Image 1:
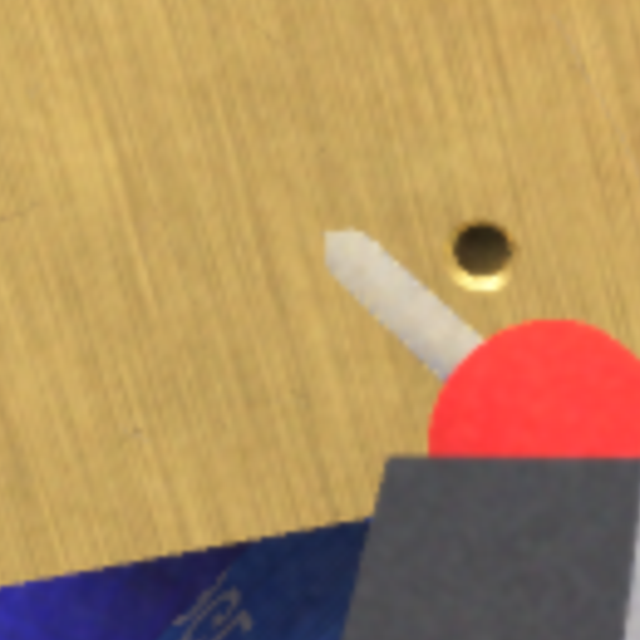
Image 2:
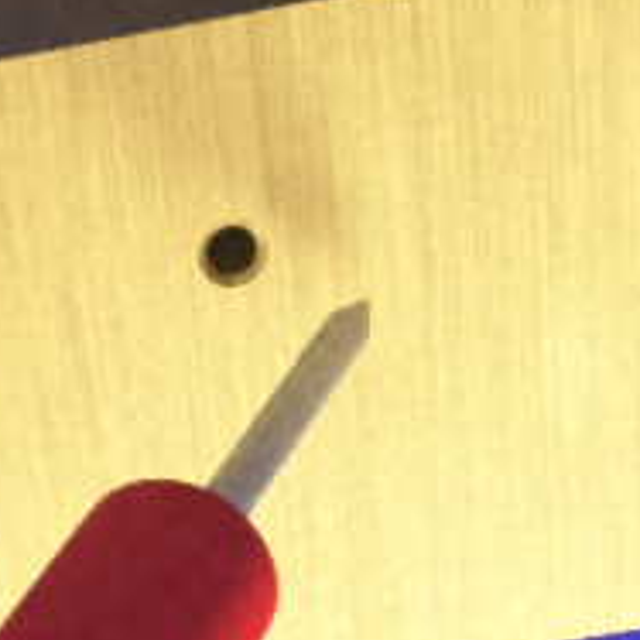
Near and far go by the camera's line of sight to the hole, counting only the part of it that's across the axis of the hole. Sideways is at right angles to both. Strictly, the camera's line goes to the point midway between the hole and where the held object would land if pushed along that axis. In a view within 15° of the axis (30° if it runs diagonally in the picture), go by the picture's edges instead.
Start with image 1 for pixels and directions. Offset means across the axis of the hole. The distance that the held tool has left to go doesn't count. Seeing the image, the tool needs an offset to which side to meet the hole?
The right

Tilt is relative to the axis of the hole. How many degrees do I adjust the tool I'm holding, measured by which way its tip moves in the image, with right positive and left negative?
22°

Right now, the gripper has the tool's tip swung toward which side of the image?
Left

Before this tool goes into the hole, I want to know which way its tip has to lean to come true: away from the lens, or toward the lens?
Toward the lens
